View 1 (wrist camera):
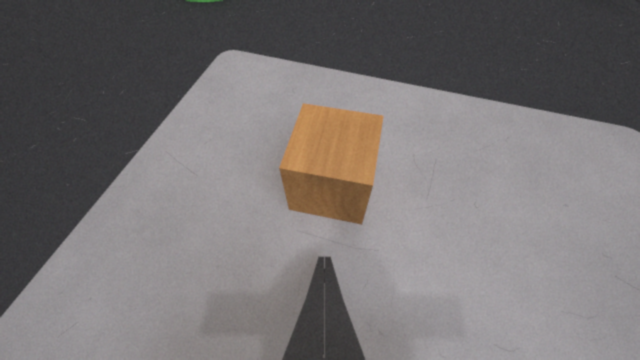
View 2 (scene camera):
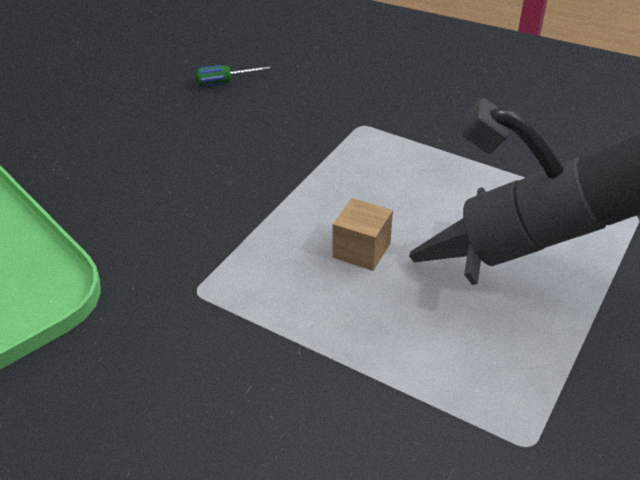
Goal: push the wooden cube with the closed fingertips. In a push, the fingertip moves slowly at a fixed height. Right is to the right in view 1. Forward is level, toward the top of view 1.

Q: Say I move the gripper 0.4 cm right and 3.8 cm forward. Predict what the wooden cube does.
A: It slides along with almost no turn.

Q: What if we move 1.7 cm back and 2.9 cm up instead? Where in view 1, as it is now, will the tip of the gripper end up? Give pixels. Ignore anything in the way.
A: (325, 287)

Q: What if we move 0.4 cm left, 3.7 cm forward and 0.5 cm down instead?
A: (317, 201)

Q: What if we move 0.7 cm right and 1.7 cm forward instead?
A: (337, 230)
